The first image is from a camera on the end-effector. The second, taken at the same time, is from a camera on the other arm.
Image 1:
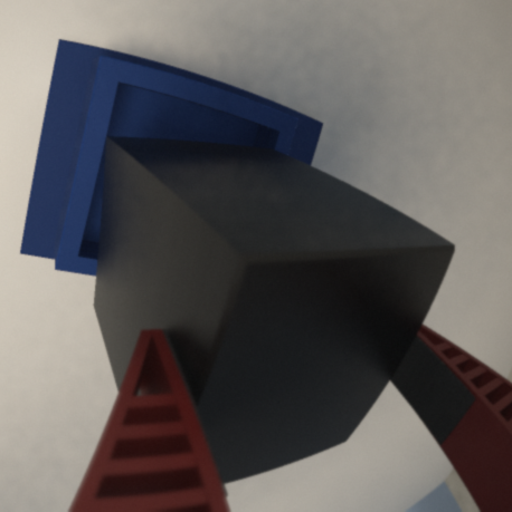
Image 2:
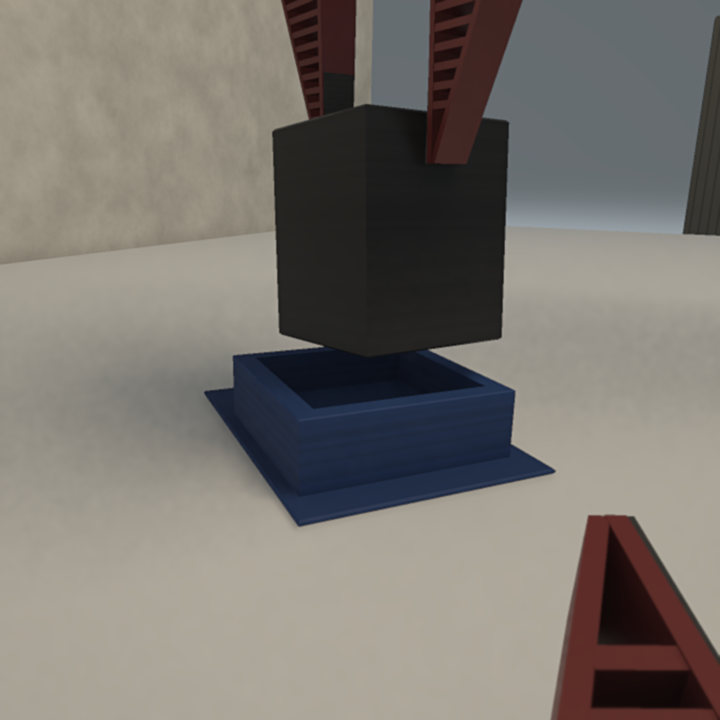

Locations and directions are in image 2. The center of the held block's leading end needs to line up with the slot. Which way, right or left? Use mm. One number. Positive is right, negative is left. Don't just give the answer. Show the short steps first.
Leading end at [386, 337], slot at [363, 371]
Gap along the axis ≈ 11.6 mm
Pushed straight in, it lands at [385, 369]
Its miss has a component of 22.3 px right
Scale that way ≈ 2.86 px/mm
Offset = 22.3 / 2.86 = 7.8 mm
Final answer: -7.8

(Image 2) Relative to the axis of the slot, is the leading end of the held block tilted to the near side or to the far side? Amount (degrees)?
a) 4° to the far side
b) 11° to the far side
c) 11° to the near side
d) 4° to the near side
d

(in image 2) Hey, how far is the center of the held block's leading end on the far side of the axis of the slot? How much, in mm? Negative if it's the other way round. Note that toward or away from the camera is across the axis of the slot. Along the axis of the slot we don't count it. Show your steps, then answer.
Image 2: leading end at [386, 337], slot at [363, 371]
Image 1: leading end at [184, 227], slot at [183, 192]
Let g be the gap along the axis, d the offset away from image 2's camera, and s the offset to the right in image 2
s ≈ 7.8 mm
In image 2 it looks 11.9 mm out along the axis: 0.96 g + 0.28 d - 0.01 s = 11.9
In image 1 it looks 7.9 mm out along the axis: 0.44 g + 0.9 d + 0.03 s = 7.9
Solving: g = 11.7 mm, d = 2.8 mm
Final answer: 2.8

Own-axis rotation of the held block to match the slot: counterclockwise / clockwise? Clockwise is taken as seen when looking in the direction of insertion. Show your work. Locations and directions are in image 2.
Across its leading end, its midline runs from [320, 345] to [445, 329]
Matched to the slot, that would run from [314, 343] to [452, 331]
So it's rolled about 10° counterclockwise
Final answer: Clockwise
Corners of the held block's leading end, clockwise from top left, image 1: [108, 138], [269, 150], [235, 293], [95, 302]
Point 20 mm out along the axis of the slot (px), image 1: [204, 213]
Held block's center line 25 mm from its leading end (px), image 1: [220, 266]
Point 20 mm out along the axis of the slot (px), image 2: [364, 314]
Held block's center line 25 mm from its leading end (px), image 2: [386, 264]
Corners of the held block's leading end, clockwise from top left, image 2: [281, 334], [400, 321], [498, 339], [367, 358]
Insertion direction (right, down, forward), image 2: [-0.02, 0.96, 0.27]
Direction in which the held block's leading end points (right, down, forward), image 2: [0.01, 0.98, 0.20]
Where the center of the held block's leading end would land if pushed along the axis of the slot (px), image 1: [173, 214]

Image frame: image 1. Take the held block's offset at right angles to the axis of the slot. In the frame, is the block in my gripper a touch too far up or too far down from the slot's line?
down

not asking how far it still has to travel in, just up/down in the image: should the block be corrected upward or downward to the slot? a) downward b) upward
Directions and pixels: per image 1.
b
